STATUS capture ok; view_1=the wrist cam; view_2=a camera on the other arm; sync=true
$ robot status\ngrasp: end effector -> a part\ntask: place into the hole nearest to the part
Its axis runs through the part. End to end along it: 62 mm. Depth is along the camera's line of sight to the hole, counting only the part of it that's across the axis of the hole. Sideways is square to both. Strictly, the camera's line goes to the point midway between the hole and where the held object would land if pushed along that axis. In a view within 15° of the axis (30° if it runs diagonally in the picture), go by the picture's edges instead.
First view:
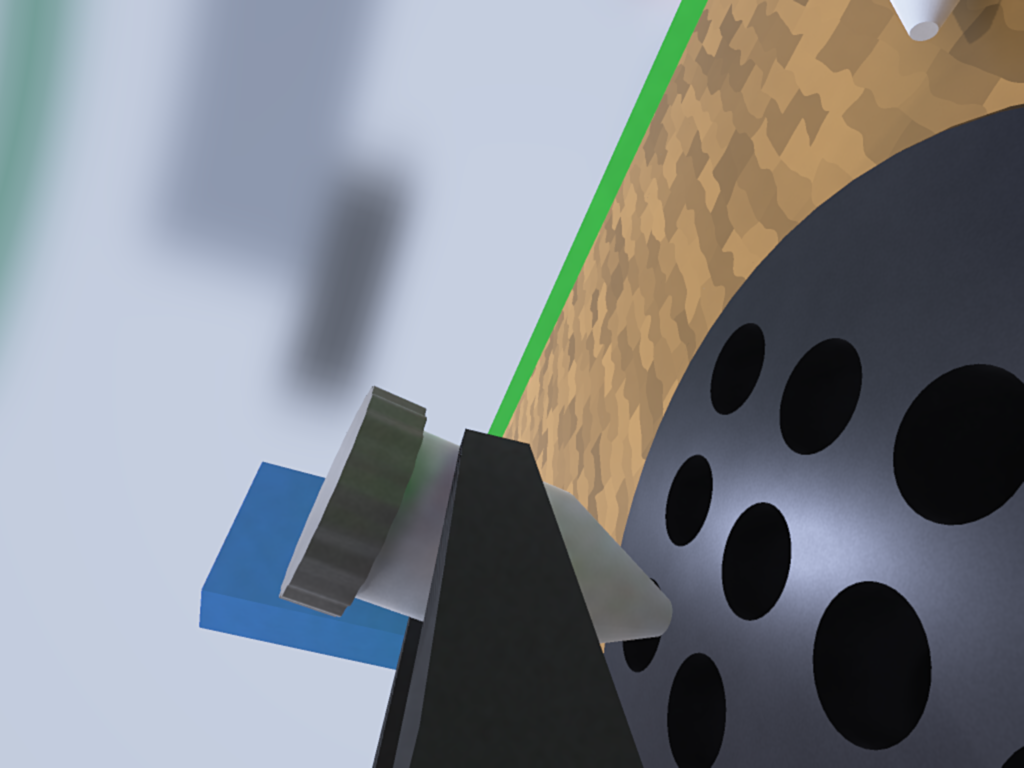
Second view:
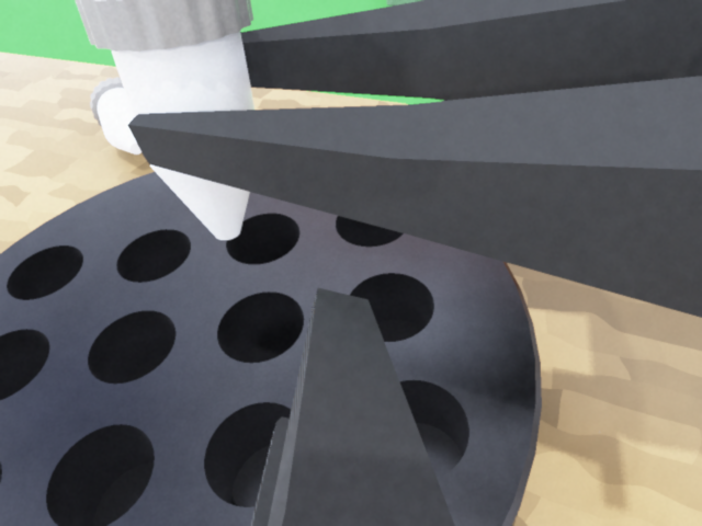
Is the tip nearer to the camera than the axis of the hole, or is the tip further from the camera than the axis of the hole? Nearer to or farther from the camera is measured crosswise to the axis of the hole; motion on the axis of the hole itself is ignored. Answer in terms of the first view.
nearer
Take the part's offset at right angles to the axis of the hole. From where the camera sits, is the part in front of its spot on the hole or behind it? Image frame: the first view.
in front
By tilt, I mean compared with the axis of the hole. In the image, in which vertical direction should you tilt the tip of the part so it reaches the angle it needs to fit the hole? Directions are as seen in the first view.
Up
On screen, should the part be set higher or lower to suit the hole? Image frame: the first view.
higher
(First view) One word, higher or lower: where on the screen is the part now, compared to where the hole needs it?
lower
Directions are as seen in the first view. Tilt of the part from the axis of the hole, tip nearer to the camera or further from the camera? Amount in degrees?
further, 6 degrees
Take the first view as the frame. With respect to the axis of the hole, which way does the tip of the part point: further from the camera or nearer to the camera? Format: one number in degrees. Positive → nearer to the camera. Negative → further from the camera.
-6
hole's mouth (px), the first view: (865, 661)
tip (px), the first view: (660, 616)
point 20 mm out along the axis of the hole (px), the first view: (772, 638)
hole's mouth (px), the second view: (260, 325)
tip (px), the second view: (227, 233)
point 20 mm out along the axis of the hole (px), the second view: (245, 286)
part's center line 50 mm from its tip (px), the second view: (178, 44)
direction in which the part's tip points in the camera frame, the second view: [0.07, 0.79, 0.60]
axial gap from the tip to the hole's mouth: 43.0 mm
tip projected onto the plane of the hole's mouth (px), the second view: (264, 326)
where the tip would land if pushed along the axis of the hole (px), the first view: (868, 667)
